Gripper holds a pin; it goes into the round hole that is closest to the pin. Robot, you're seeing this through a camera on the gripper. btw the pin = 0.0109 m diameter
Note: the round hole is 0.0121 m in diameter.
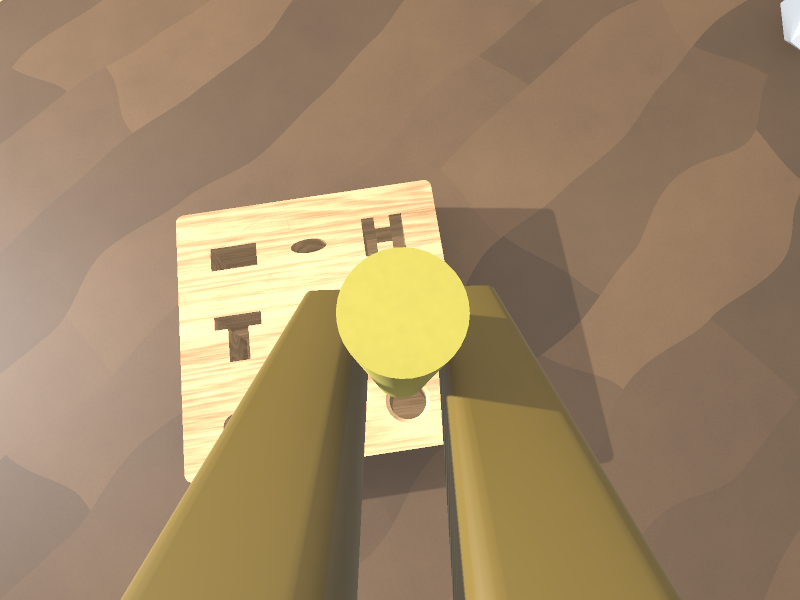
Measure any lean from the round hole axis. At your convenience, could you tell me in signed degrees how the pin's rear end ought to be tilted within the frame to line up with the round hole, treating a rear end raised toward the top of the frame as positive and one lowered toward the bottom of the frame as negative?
+3.7°

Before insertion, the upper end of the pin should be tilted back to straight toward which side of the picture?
Left
